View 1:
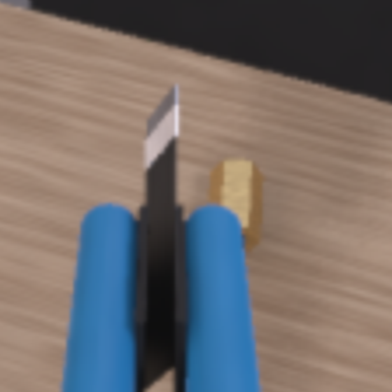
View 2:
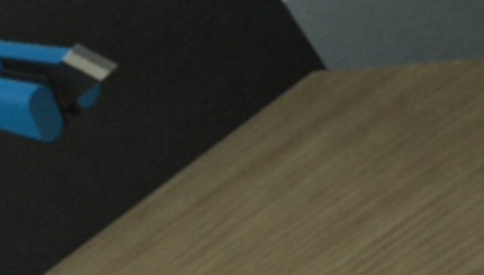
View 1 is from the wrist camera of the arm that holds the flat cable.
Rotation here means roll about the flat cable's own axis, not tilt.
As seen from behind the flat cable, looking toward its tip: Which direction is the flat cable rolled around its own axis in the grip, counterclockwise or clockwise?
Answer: Clockwise

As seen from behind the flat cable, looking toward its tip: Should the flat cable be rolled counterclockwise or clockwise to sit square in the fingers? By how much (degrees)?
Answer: 21.2 degrees counterclockwise
